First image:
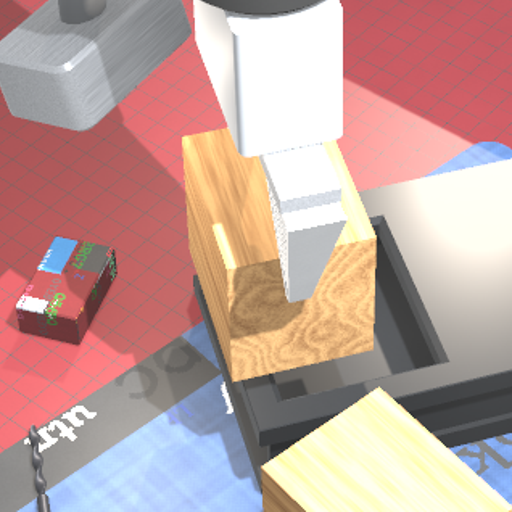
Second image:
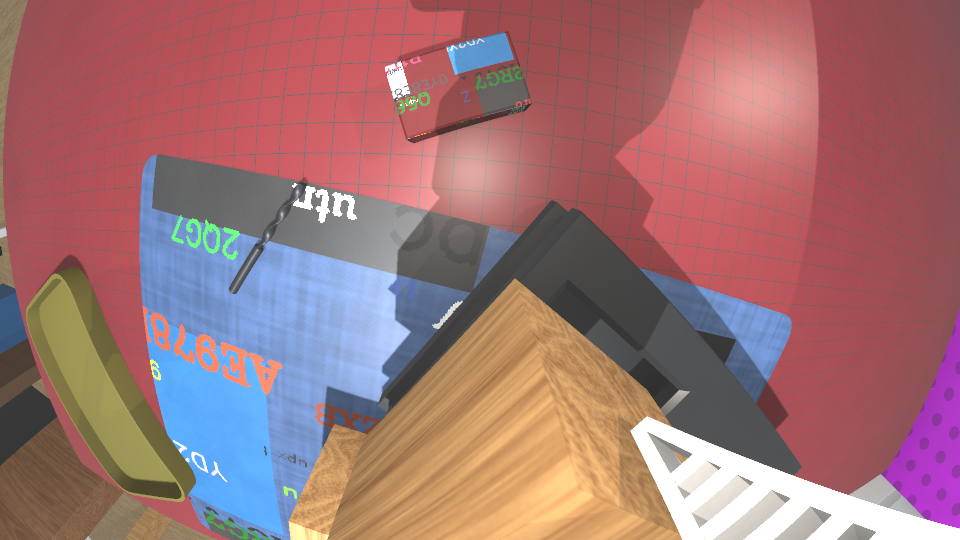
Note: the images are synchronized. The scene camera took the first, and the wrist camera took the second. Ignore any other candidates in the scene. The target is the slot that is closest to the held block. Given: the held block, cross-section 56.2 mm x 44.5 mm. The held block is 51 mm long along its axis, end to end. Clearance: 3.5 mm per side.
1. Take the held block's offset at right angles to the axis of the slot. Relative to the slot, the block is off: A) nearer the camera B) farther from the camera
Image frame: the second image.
A
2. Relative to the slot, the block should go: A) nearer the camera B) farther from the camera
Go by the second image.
B
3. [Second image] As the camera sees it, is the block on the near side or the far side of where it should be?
the near side
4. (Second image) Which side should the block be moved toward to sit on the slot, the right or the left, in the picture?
right
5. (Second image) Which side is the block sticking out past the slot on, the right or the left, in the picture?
left
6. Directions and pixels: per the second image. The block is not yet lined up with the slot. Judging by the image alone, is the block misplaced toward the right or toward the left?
Toward the left
